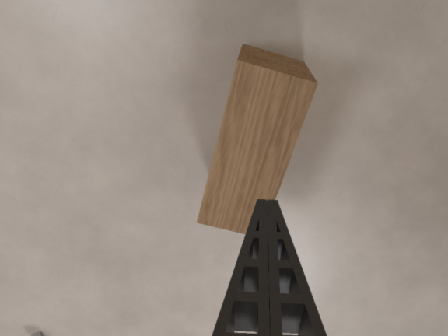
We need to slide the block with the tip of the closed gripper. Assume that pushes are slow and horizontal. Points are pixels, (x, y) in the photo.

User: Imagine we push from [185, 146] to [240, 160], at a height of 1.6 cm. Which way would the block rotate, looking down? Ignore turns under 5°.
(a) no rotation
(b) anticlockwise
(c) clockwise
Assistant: b
